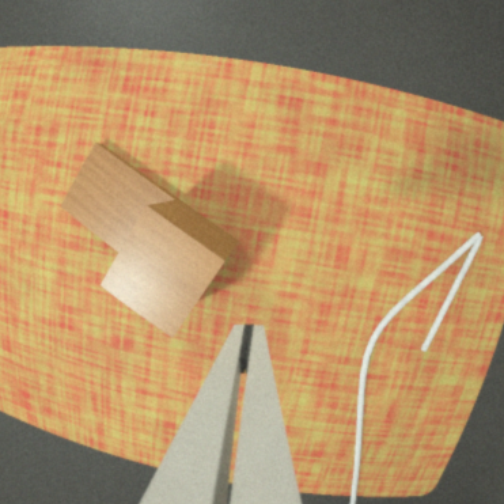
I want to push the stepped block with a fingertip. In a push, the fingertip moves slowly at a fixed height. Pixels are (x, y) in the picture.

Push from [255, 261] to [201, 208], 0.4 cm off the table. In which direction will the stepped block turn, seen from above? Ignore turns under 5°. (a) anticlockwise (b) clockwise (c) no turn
a
